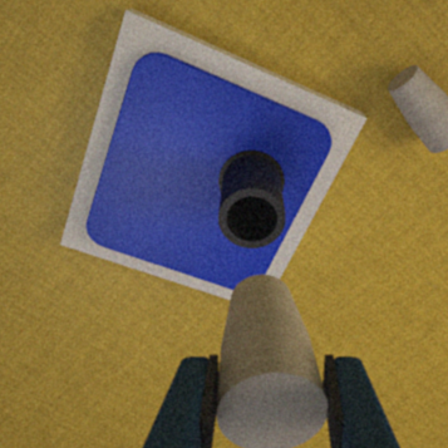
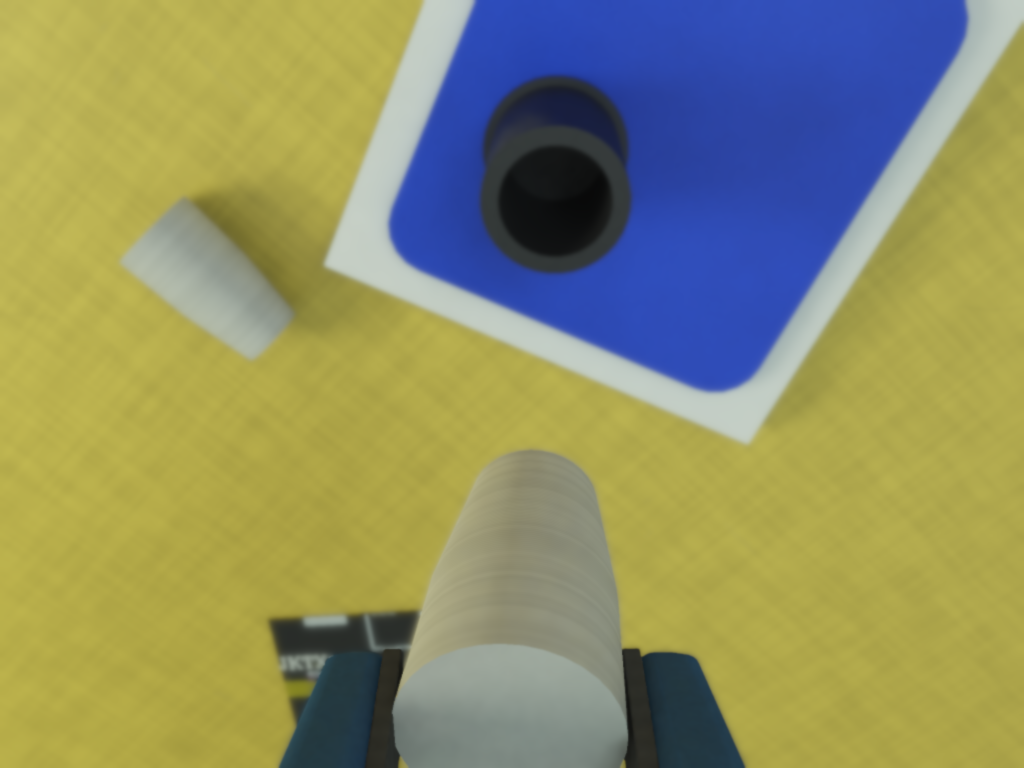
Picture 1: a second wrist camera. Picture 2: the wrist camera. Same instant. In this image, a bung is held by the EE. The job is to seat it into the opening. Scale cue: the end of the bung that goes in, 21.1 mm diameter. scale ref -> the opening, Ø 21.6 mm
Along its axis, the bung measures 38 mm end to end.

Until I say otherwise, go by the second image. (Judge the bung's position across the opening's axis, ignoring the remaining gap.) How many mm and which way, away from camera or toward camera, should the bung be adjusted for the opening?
16 mm toward the camera.
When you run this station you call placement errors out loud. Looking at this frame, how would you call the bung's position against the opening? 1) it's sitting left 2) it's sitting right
1
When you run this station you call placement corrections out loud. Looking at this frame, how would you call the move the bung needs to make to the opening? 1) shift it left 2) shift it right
2
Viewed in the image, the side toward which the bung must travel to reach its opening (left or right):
Right
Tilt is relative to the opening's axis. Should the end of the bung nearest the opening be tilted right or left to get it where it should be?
left
